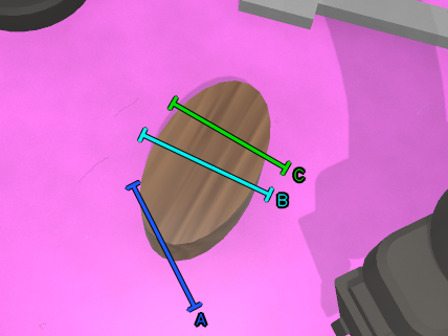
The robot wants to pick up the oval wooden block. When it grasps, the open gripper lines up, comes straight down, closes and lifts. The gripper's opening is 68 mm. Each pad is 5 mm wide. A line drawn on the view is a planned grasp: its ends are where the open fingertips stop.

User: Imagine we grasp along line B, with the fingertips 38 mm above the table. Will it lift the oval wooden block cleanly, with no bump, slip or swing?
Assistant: No
